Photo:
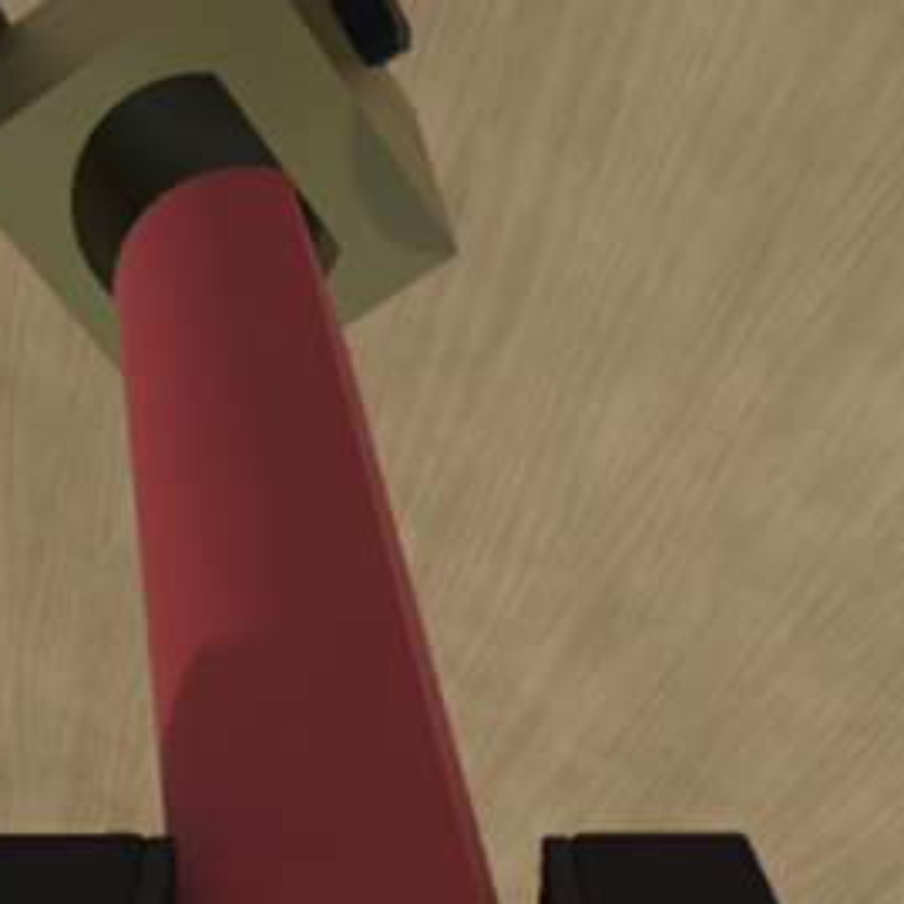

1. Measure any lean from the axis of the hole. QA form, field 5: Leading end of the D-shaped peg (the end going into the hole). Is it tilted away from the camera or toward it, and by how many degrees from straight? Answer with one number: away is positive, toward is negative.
-8.0°
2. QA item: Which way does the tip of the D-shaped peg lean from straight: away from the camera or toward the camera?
The tip leans 8.0° toward the camera.
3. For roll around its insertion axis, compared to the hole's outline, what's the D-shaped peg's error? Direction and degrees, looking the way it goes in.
Clockwise 17.2°
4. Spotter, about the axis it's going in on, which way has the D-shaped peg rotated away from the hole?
Clockwise
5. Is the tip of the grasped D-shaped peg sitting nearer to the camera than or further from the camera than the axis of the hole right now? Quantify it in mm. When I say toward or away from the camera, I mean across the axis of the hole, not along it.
0.5 mm further
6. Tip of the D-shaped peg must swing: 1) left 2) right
2
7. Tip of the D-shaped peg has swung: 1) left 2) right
1
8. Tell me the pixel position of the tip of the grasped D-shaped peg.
[247, 287]
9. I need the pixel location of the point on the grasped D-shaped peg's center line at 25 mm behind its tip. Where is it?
[290, 499]
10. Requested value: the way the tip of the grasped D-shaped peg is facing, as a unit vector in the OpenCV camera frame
[-0.17, -0.65, 0.74]
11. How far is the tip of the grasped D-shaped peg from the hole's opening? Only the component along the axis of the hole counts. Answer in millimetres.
14.1 mm
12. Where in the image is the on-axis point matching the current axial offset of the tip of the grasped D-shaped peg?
[208, 280]
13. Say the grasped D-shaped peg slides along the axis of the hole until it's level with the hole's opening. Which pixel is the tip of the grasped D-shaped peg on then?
[245, 218]
